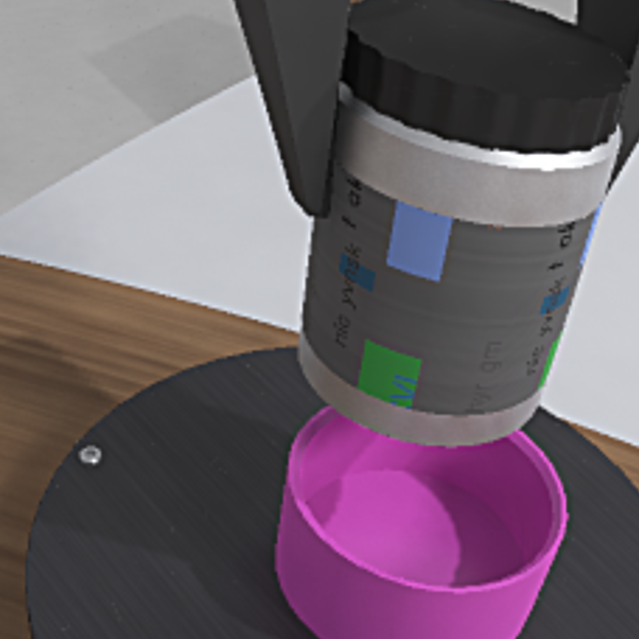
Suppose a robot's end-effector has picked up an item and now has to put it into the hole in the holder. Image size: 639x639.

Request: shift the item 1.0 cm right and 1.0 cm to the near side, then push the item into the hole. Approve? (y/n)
Yes. It's already straight, so go ahead.
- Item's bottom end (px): (419, 368)
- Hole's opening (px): (430, 481)
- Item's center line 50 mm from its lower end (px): (457, 195)
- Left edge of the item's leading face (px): (308, 340)
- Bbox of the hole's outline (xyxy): [301, 396, 554, 580]
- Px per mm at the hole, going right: 3.9
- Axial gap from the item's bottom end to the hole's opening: 2.7 cm
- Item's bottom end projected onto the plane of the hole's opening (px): (401, 446)
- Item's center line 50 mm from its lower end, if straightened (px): (459, 194)
